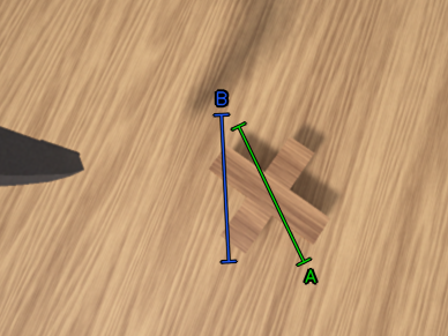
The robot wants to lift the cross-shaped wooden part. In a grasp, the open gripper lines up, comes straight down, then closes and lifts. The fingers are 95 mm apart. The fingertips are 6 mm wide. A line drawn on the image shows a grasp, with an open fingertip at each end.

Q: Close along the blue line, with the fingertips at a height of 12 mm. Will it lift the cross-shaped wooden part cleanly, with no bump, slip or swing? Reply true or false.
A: false
